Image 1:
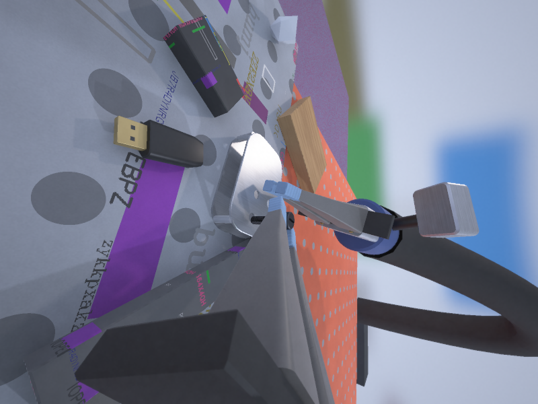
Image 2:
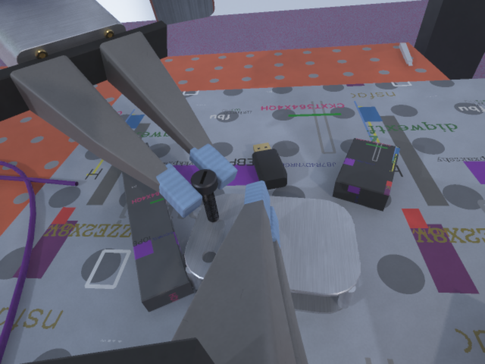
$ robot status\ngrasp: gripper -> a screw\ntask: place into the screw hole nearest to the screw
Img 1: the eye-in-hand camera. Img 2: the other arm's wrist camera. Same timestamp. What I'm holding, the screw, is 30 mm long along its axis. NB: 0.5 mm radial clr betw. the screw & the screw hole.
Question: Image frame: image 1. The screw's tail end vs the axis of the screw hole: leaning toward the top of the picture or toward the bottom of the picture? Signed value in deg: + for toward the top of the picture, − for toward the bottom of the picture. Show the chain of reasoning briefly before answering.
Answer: Leading end at (252, 220)
20 mm back along its center line: (277, 220)
If it were straight, that would be at (276, 220)
The difference has a component of 0.0 px toward the bottom of the picture
At about 1.53 px/mm, that's 0.0 / 1.53 = 0.0 mm
Its tail end leans asin(0.0 / 20) = 0° that way
Answer: 0

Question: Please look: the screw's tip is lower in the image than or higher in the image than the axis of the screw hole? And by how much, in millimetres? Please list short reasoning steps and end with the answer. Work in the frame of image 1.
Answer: Leading end at (252, 220), screw hole at (251, 217)
Gap along the axis ≈ 2.8 mm
Pushed straight in, it lands at (249, 220)
Its miss has a component of 2.7 px toward the bottom of the picture
Scale that way ≈ 1.38 px/mm
Offset = 2.7 / 1.38 = 2.0 mm
Answer: lower, 2.0 mm

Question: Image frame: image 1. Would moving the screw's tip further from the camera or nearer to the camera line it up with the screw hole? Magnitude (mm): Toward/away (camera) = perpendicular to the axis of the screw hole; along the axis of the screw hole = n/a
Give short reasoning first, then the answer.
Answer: Image 1: leading end at (252, 220), screw hole at (251, 217)
Image 2: leading end at (213, 217), screw hole at (218, 224)
Let g be the gap along the axis, d the offset away from image 1's camera, and s the offset downward in image 1
s ≈ 1.9 mm
In image 1 it looks 0.7 mm out along the axis: 0.79 g + 0.62 d - 0.01 s = 0.7
In image 2 it looks 3.9 mm out along the axis: 0.64 g - 0.77 d + 0.06 s = 3.9
Solving: g = 2.9 mm, d = -2.5 mm
Answer: further, 2.5 mm

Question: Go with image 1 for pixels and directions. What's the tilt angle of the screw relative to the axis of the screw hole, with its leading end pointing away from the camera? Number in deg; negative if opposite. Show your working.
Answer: If it were straight, the screw would be seen about 52° from end-on
It's seen about 56° from end-on
Its tail end leans 56 - 52 = 4° further from the camera, so its leading end points nearer to the camera
Answer: -4
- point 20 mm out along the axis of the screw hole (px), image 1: (275, 217)
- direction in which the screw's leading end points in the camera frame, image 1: [-0.88, 0.03, 0.48]
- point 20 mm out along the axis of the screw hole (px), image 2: (212, 197)
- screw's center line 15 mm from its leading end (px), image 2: (208, 199)
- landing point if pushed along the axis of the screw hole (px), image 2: (214, 221)

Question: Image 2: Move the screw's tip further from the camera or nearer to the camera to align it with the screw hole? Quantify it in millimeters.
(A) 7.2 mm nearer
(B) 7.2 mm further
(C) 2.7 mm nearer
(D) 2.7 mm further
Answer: C

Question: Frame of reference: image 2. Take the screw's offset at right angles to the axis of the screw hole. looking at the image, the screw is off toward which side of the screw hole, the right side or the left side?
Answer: the left side

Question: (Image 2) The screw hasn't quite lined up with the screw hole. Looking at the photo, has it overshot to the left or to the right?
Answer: It has overshot to the left.
